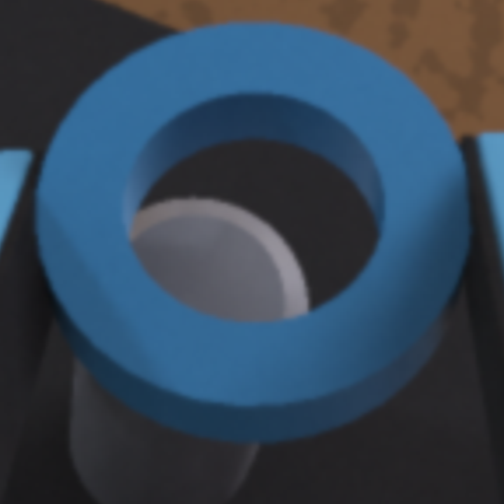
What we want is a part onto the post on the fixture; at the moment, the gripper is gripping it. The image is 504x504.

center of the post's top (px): (196, 299)
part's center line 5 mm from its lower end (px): (254, 214)
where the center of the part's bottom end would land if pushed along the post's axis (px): (238, 298)

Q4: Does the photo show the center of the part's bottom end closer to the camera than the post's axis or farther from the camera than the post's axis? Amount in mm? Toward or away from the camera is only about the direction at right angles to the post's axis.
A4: 1 mm farther

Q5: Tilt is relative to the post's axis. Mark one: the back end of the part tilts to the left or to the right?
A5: left

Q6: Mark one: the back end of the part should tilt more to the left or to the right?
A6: right
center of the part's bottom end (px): (254, 247)

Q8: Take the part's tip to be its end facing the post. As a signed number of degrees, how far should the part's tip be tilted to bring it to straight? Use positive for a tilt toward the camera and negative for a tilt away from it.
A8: -8°

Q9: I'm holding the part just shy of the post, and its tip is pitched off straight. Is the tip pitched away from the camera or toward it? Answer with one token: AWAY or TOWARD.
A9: TOWARD
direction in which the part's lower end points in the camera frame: [-0.04, 0.53, 0.85]

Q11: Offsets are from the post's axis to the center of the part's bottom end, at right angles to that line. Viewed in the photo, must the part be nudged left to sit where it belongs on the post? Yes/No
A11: Yes

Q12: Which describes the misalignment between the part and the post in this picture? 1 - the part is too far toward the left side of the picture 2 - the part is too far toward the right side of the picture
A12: 2
